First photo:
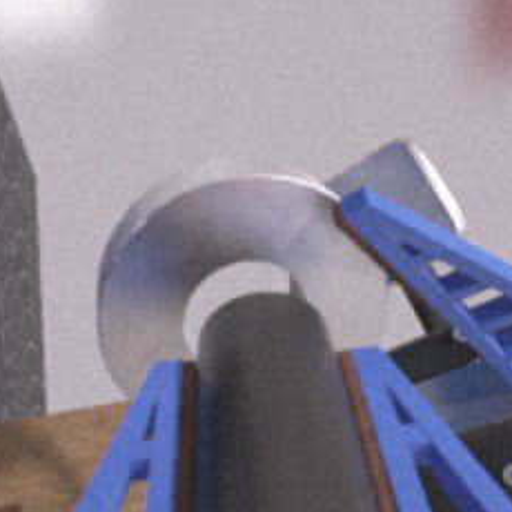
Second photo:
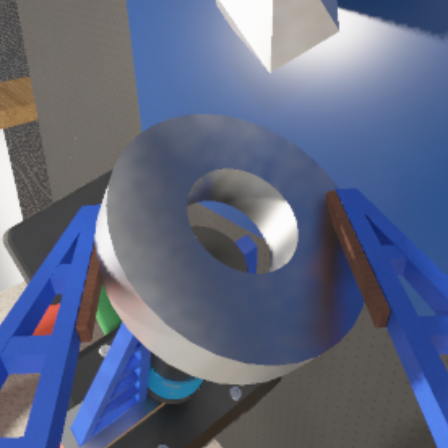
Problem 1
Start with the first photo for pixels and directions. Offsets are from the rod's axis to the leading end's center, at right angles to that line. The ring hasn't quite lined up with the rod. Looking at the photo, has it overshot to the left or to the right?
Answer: It has overshot to the left.

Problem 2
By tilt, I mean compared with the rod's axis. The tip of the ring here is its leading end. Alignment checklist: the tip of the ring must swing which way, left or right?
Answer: left

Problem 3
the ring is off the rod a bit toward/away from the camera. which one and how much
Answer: away, 1.6 mm

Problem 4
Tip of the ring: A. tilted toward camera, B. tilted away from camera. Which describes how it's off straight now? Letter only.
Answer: A
